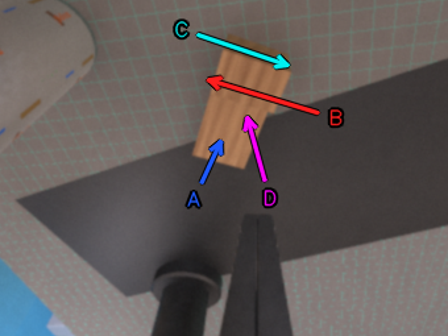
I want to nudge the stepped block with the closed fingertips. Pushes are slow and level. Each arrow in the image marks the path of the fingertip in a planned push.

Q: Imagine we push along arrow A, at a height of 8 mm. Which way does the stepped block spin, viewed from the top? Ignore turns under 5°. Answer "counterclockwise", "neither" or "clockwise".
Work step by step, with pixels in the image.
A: The push goes from (201, 182) to (220, 142).
In the image, it goes mostly up.
The center of mass is at (241, 98).
The push's line passes through the center of mass.
Pushing up, through the center of mass, slides it with almost no turn.
Answer: neither
